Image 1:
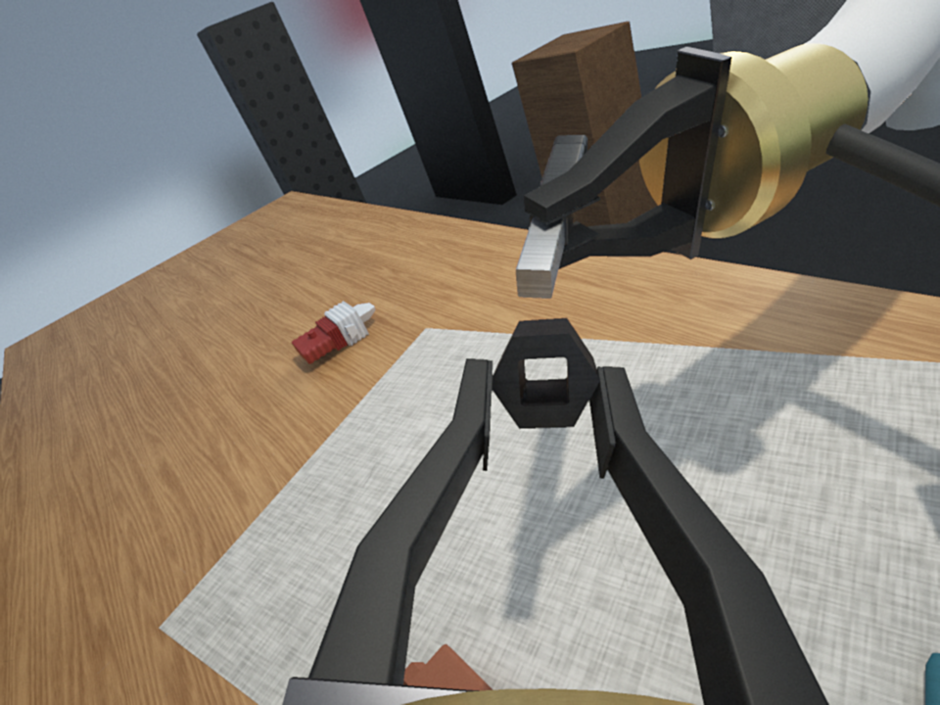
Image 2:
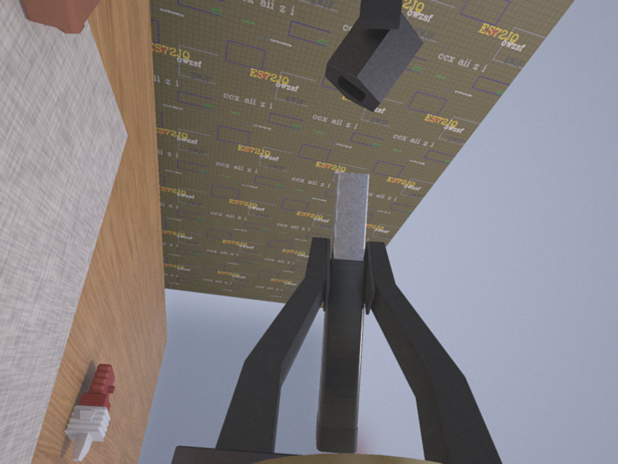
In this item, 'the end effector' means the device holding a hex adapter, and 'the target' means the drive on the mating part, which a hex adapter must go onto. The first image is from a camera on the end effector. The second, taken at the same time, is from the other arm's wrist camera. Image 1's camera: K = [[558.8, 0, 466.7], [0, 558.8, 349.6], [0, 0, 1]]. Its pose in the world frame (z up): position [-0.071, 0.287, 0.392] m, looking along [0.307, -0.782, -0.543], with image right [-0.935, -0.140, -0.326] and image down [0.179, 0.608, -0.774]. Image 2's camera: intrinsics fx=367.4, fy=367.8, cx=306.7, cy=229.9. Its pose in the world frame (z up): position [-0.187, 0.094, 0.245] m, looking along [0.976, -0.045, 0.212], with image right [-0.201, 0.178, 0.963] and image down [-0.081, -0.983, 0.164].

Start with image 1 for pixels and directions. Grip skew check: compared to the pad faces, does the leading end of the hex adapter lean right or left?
right
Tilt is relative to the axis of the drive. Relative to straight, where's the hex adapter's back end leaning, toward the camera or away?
It's leaning toward the camera.
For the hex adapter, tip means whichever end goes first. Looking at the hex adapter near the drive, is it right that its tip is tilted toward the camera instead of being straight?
No
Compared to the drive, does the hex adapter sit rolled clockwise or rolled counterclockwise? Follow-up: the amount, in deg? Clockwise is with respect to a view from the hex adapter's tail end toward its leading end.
counterclockwise, 4 deg
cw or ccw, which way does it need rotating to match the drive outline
cw
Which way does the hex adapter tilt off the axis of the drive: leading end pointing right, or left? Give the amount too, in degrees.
left, 1 deg
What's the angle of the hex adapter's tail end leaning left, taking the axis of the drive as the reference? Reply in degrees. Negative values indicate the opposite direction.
-1
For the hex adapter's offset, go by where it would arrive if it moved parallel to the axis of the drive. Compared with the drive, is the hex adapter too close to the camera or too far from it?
Too far
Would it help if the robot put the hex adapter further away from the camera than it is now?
No
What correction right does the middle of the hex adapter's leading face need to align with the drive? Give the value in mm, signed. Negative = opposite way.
-9.9
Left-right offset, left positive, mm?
-9.9 mm
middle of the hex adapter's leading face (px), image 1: (545, 359)
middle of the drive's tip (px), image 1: (533, 284)
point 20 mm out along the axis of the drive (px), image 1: (523, 320)
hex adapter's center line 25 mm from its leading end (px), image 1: (543, 379)
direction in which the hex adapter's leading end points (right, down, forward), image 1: [0.15, -0.21, 0.97]
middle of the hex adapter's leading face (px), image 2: (351, 89)
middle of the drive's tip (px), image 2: (352, 176)
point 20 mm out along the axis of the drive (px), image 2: (355, 131)
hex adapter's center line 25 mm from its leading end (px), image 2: (387, 37)
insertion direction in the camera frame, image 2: [-0.07, 0.99, -0.08]
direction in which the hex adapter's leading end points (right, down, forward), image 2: [-0.58, 0.81, 0.07]
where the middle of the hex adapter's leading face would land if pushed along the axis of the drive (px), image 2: (345, 170)
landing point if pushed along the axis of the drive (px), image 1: (559, 293)
